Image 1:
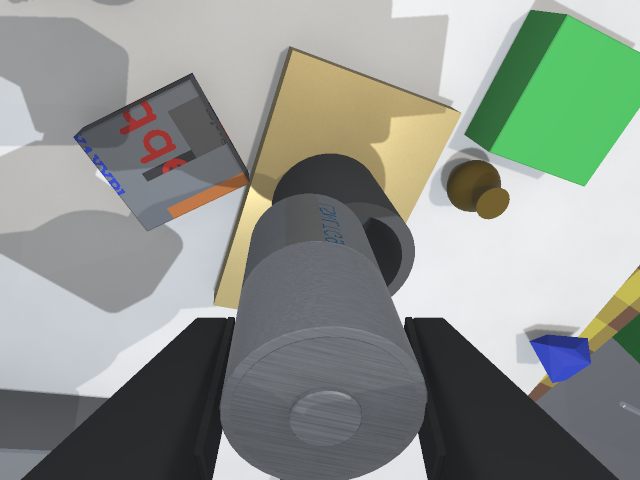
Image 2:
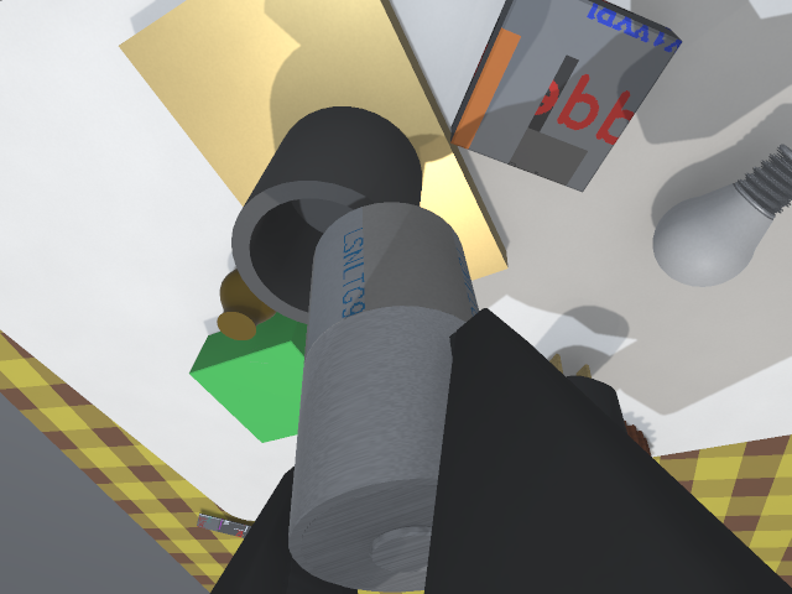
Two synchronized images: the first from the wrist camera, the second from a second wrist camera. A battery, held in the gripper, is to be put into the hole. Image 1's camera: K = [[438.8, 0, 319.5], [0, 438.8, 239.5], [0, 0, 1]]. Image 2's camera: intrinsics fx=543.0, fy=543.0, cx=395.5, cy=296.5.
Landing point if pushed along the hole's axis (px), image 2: (391, 254)
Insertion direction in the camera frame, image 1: [-0.17, -0.51, 0.84]
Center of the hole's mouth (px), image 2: (321, 262)
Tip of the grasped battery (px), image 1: (308, 248)
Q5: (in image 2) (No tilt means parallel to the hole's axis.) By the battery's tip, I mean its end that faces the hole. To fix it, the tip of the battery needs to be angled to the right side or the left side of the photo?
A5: It needs to be angled to the right side.
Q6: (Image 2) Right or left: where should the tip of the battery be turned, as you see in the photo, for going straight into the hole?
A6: right
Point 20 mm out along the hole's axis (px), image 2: (301, 321)
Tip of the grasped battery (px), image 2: (389, 266)
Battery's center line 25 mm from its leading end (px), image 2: (396, 349)
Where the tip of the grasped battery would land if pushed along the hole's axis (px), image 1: (306, 240)
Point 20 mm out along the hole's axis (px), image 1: (366, 305)
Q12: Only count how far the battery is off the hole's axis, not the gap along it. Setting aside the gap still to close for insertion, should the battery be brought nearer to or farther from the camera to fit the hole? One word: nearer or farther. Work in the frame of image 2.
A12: farther
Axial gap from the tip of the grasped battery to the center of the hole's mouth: 4 mm
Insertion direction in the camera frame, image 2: [0.10, -0.65, 0.76]
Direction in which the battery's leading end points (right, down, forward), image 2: [-0.06, -0.65, 0.75]
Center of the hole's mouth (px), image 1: (349, 263)
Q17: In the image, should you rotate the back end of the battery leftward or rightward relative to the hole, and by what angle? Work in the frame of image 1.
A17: Rightward, 4°
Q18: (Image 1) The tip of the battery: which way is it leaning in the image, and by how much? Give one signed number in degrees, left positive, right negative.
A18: -4°
